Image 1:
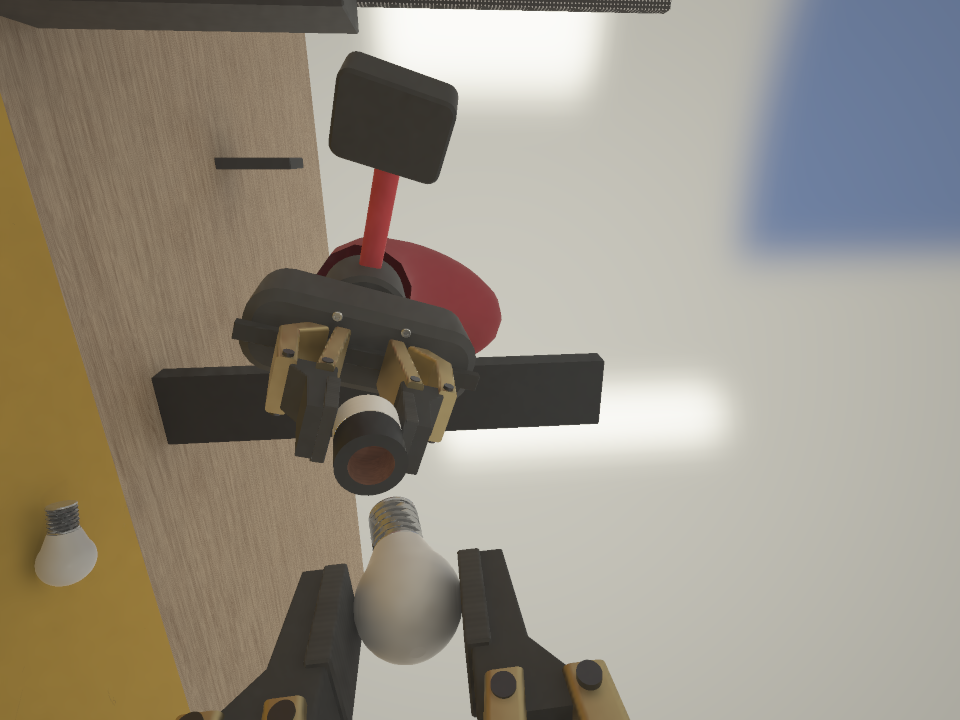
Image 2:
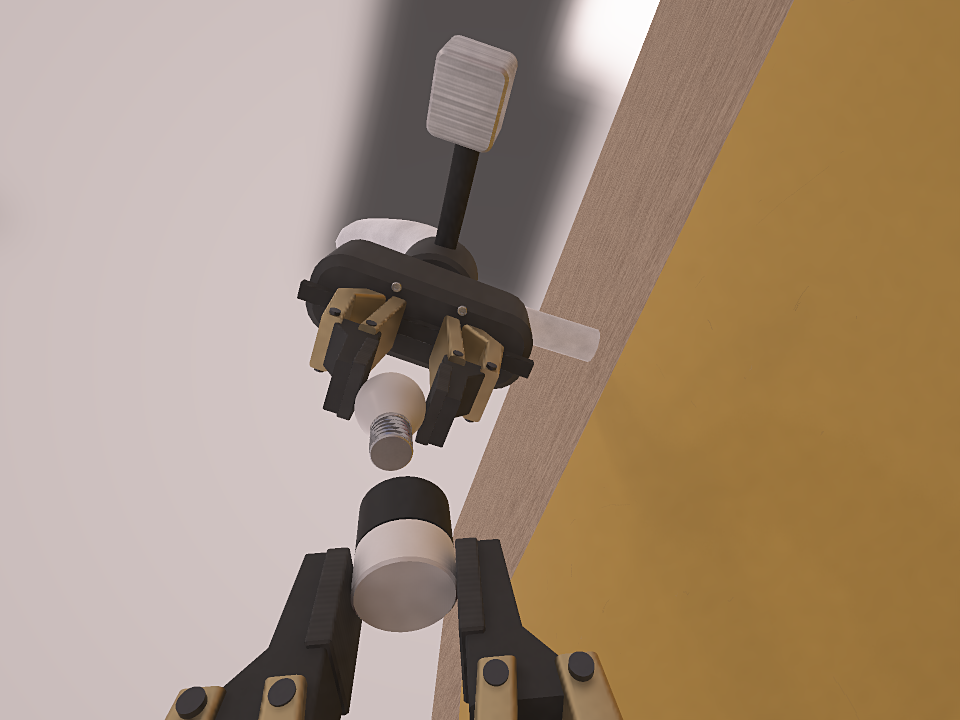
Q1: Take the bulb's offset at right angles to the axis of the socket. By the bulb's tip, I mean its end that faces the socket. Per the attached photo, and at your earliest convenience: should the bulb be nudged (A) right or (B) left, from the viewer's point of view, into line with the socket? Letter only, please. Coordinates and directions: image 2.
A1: A
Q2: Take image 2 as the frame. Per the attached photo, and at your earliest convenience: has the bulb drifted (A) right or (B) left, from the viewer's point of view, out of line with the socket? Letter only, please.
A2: B
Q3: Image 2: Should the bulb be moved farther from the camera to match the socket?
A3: Yes
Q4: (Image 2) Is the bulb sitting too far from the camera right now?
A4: No
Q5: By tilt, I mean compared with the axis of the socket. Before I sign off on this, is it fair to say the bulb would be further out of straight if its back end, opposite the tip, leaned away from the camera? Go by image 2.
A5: Yes
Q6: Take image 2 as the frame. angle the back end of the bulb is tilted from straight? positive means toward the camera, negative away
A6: -3°
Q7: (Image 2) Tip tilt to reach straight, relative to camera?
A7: 3° away from the camera.
